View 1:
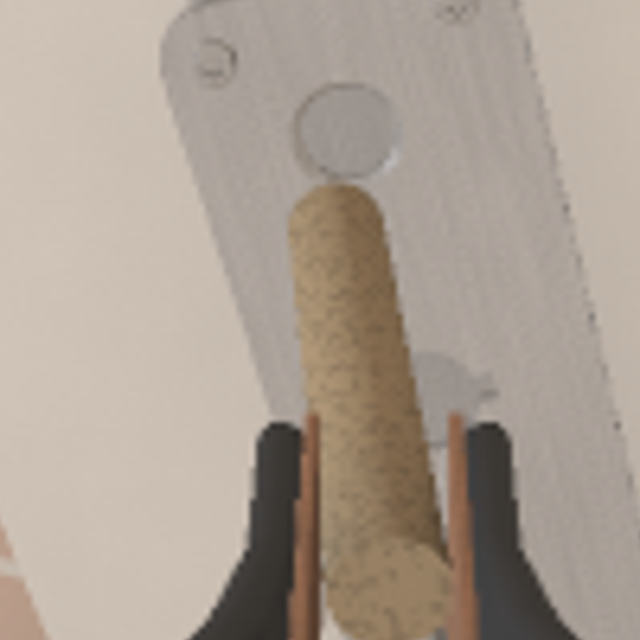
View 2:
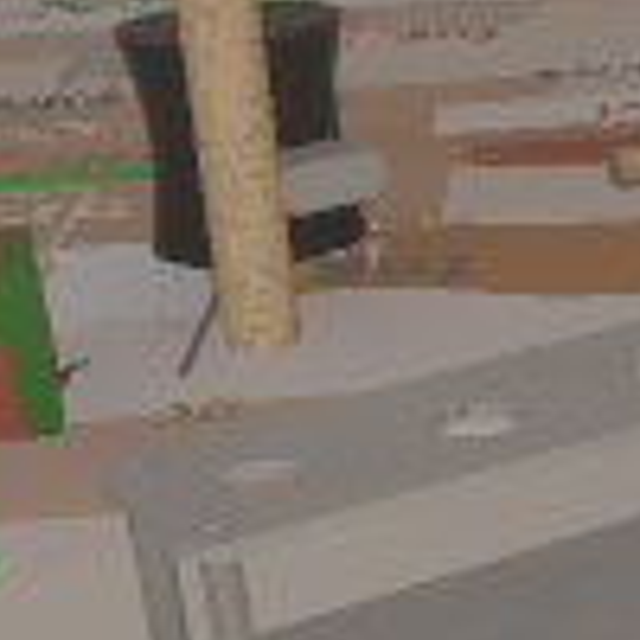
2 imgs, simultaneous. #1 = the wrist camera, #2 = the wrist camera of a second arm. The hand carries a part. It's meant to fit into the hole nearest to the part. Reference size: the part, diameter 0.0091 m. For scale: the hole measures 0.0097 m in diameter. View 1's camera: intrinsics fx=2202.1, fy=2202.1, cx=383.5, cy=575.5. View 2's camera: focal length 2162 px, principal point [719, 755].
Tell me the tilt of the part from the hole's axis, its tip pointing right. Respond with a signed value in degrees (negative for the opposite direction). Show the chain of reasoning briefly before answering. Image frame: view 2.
Tip at [263, 342]
30 mm back along its center line: [228, 85]
If it were straight, that would be at [223, 89]
The difference has a component of 5.3 px right
At about 8.91 px/mm, that's 5.3 / 8.91 = 0.6 mm
Its tail end leans asin(0.6 / 30) = 1° that way, so its tip points left
Final answer: -1
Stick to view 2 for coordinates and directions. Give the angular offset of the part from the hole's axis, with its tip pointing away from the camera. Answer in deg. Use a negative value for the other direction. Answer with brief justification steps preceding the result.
If it were straight, the part would be seen about 72° from end-on
It's seen about 77° from end-on
Its tail end leans 77 - 72 = 5° farther from the camera, so its tip points closer to the camera
Final answer: -5
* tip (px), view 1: [335, 228]
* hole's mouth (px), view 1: [347, 137]
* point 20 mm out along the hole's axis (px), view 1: [344, 210]
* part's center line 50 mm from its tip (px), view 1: [376, 493]
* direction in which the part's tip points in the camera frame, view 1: [-0.08, -0.54, 0.84]
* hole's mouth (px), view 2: [261, 478]
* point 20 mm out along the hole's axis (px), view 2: [236, 323]
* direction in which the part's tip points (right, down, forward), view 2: [0.05, 0.90, 0.42]
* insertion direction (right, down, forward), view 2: [0.05, 0.87, 0.50]
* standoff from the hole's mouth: 17.4 mm
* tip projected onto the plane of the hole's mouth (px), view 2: [284, 476]
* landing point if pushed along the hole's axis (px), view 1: [339, 163]
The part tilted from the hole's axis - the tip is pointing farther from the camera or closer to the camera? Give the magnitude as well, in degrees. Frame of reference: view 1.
closer, 1 deg
